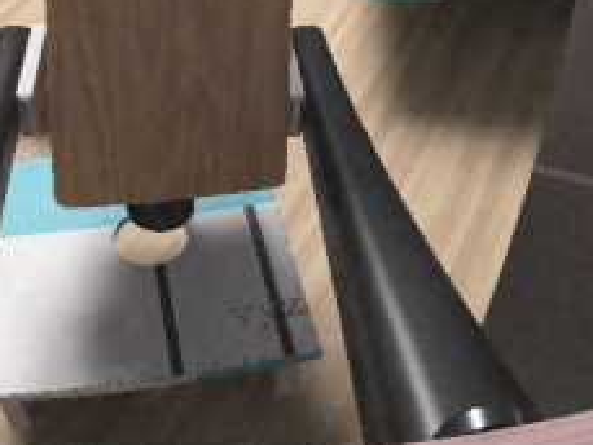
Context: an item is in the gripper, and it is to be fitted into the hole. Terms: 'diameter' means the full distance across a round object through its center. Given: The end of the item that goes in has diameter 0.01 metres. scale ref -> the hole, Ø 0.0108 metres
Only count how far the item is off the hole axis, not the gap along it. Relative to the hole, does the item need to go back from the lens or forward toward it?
Forward toward the lens, 1.7 mm.
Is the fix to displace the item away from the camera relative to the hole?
No
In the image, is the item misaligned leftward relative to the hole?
No
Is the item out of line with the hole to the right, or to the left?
right
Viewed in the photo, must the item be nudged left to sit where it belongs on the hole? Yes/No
Yes
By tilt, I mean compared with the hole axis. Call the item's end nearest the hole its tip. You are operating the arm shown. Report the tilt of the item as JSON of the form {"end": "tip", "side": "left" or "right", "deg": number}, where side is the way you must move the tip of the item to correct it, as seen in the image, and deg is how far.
{"end": "tip", "side": "right", "deg": 4}
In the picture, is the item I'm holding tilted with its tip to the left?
Yes
